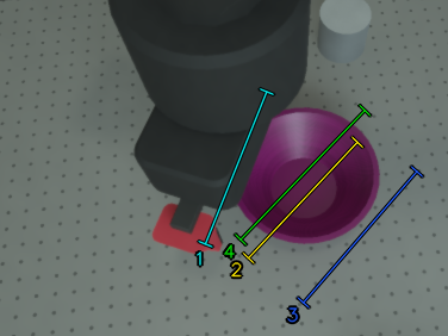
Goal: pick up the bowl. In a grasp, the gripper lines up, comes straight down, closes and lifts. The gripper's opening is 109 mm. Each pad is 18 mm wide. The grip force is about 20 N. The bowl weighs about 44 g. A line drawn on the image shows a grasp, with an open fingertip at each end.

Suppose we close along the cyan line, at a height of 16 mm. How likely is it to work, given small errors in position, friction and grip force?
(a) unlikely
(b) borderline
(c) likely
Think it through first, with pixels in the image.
Open fingertips: [205, 244] and [266, 91]
Way in: clear.
The fingers overlap it by 12 mm from their tips.
They meet a corner or a slope.
That's too steep for friction to hold.
Answer: a
